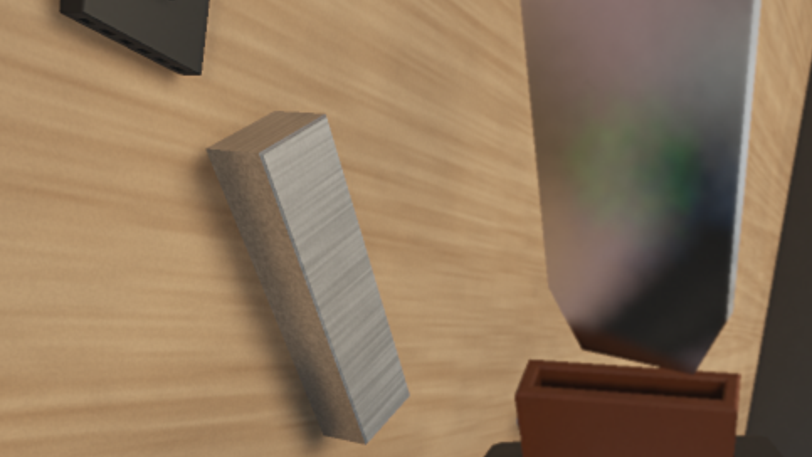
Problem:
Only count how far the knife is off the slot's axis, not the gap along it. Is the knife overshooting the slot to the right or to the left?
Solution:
right
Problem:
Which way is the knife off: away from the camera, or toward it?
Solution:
away
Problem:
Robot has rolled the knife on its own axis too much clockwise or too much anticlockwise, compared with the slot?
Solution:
clockwise
